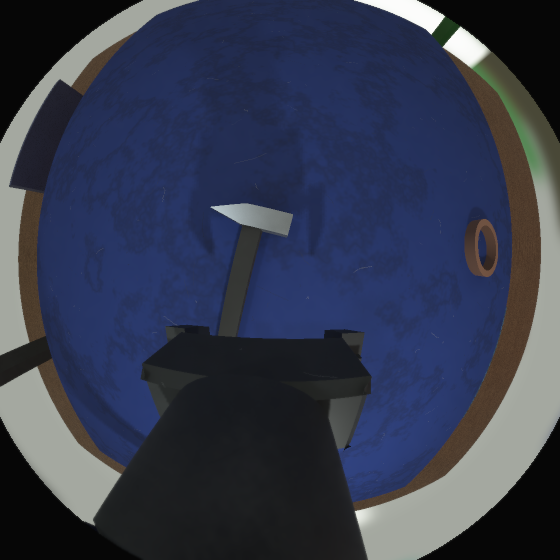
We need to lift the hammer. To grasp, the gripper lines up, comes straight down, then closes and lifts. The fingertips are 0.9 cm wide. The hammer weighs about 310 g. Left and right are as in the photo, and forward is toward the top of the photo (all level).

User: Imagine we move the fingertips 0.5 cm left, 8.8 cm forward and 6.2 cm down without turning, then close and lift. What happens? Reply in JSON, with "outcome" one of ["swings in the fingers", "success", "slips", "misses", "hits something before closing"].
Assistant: {"outcome": "success"}

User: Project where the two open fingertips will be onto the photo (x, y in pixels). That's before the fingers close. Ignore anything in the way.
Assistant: (222, 232) and (308, 232)
